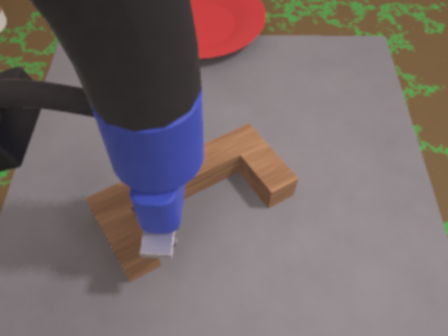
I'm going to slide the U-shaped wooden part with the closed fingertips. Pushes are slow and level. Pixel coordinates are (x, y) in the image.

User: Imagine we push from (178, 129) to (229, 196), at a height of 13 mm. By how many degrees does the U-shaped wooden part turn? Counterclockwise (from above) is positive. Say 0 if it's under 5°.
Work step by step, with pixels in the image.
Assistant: In the image, it goes mostly down.
The center of mass is at (188, 188).
The push's line passes right of the center of mass.
Pushing down, right of the center of mass, turns it clockwise.
Answer: -39
